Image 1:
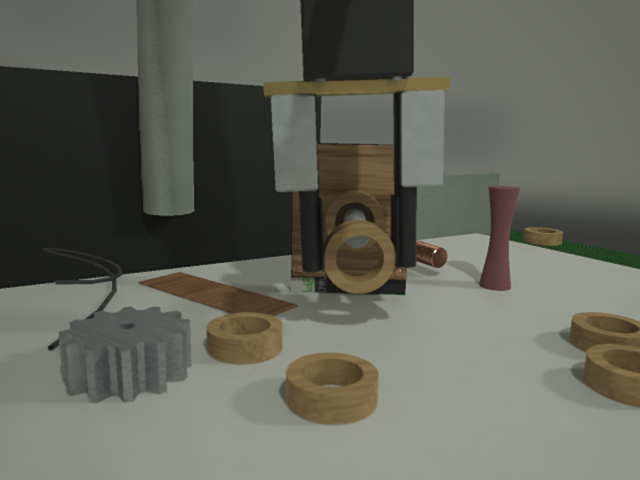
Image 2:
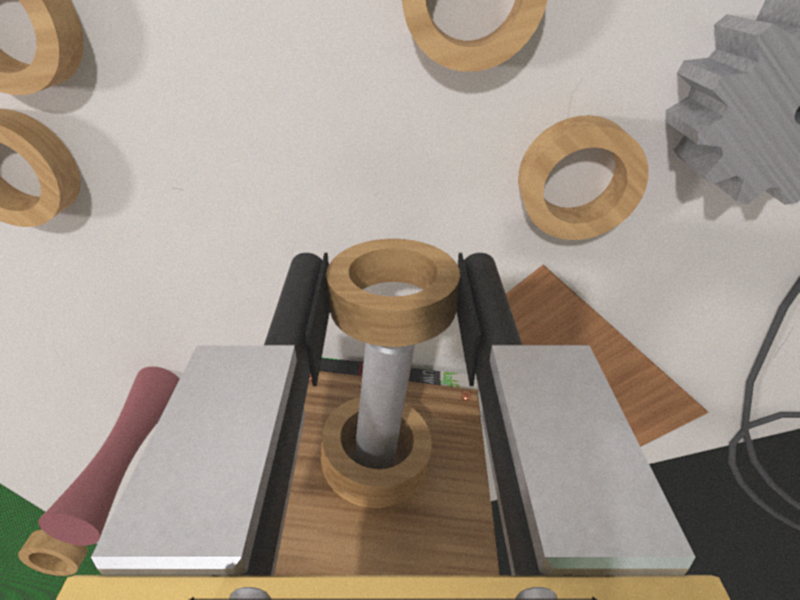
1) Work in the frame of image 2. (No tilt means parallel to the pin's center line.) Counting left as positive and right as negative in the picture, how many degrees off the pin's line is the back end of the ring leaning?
6°
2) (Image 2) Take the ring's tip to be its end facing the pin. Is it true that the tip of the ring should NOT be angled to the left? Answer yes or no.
no
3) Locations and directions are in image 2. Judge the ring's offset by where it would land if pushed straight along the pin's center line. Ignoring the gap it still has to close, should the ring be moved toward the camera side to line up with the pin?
Yes
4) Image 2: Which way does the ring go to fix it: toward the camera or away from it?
Toward the camera, 8.7 mm.
